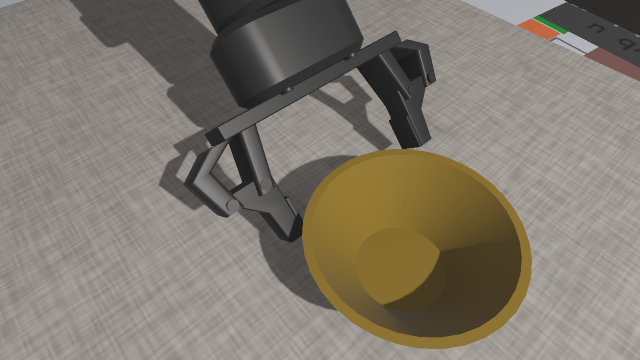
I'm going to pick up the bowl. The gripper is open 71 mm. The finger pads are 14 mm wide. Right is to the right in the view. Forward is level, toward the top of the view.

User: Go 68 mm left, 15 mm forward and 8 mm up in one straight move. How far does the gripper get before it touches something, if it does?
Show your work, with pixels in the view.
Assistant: Path of the gripper's tip: [360, 185] to [216, 151]
Height above the table: 18 mm to 26 mm
Nothing is in the way.
Answer: All the way
